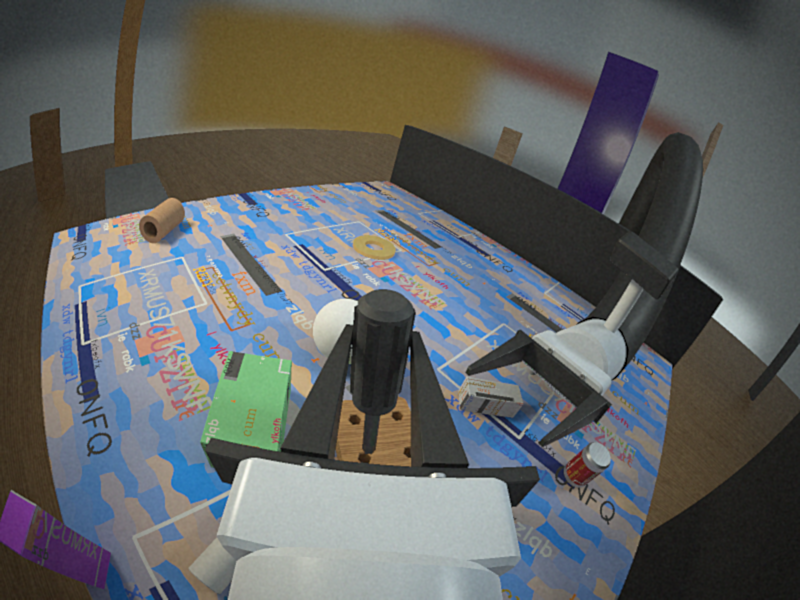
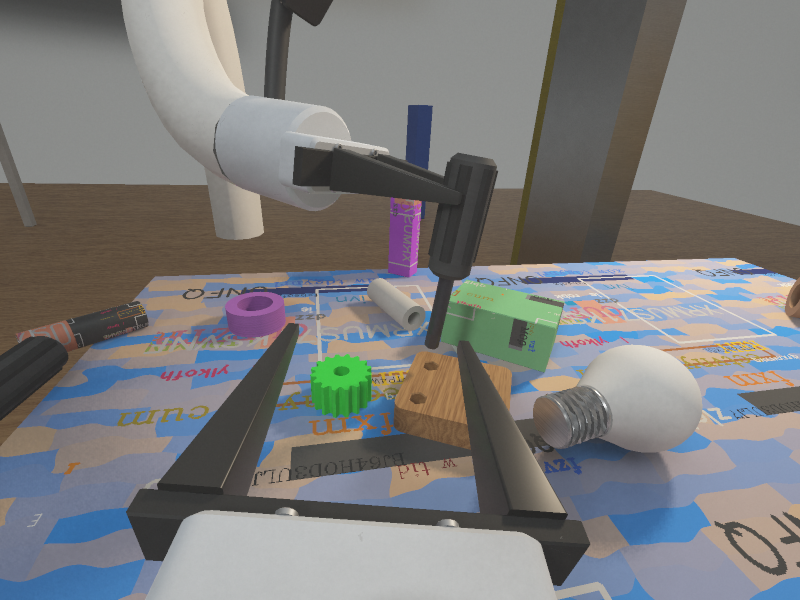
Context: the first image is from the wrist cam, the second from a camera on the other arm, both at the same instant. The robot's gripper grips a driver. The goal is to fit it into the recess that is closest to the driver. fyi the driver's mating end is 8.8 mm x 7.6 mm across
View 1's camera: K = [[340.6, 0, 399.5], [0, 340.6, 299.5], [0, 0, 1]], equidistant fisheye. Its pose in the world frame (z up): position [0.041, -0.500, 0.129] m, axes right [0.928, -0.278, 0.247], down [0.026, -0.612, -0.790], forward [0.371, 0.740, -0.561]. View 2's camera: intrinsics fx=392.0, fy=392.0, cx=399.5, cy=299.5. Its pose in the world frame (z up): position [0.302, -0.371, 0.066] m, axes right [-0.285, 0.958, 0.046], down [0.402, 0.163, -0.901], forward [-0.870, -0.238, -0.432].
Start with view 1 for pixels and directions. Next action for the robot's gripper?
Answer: Swing the driver's upper end 7.9° to the right and 2.2° nearer to the camera, pivoting on its bottom. Twist it 17.5° anticlockwise, as seen from its upper end. Shift the driver 0.7 mm further from the camera. Then guide it straight in.
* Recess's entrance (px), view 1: (364,458)
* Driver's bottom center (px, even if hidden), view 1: (368,449)
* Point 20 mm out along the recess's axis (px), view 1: (370,444)
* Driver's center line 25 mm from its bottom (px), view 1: (371,426)
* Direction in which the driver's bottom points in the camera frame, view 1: [-0.13, 0.85, 0.52]
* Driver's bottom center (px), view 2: (431,346)
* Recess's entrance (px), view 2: (430,365)
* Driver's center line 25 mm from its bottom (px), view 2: (439,309)
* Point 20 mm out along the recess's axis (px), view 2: (433,338)
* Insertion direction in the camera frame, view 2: [-0.05, 0.90, 0.43]
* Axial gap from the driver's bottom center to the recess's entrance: 14.0 mm
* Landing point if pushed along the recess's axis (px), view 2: (429,365)
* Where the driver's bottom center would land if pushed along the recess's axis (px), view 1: (365,459)

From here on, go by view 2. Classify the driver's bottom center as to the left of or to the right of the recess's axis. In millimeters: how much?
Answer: Left, 0.8 mm

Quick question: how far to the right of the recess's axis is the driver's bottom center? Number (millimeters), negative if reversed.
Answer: -0.8
